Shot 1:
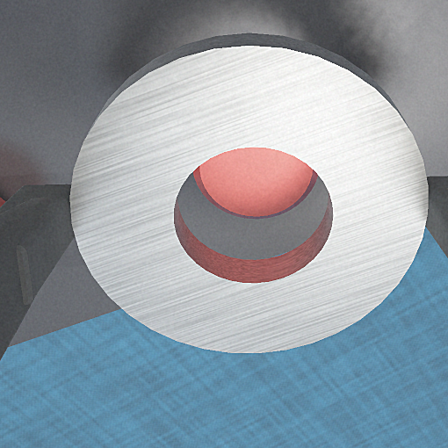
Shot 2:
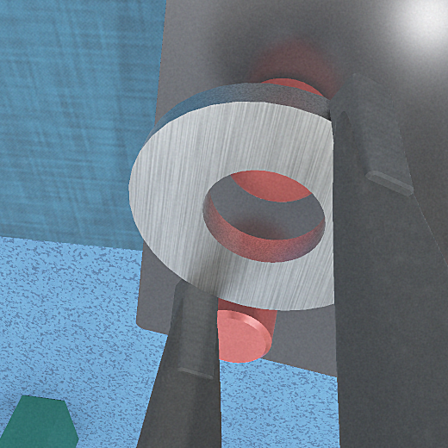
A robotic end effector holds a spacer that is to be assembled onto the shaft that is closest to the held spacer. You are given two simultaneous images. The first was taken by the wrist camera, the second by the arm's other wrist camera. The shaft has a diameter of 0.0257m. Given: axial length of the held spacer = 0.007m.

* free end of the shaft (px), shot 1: (256, 168)
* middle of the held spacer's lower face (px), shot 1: (253, 197)
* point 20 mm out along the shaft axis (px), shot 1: (258, 221)
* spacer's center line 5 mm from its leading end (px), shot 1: (254, 211)
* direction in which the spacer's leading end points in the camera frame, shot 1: [-0.09, -0.46, 0.88]
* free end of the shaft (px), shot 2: (274, 166)
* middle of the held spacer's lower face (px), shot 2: (268, 196)
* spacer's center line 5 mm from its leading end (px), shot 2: (265, 211)
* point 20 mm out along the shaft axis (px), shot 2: (261, 223)
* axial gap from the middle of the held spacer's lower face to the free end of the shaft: 12 mm
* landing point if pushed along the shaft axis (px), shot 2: (275, 165)
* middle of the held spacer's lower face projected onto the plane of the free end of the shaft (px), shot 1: (253, 168)
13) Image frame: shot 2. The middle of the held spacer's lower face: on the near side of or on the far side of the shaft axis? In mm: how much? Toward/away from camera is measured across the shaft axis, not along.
1 mm to the near side
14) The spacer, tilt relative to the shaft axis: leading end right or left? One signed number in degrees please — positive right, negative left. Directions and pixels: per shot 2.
0.0
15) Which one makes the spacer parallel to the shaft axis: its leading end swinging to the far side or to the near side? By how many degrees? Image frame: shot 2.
0.0°
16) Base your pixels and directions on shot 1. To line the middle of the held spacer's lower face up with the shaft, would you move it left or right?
right
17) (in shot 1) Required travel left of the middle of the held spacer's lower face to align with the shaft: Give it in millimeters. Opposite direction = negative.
-1
